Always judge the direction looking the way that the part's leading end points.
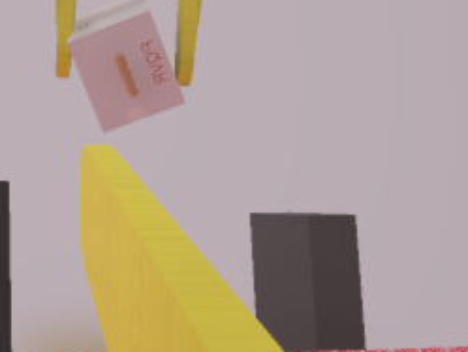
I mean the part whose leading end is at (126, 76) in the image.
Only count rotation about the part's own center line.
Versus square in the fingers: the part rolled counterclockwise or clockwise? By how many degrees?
25° clockwise

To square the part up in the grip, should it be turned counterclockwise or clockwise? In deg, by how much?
25° counterclockwise
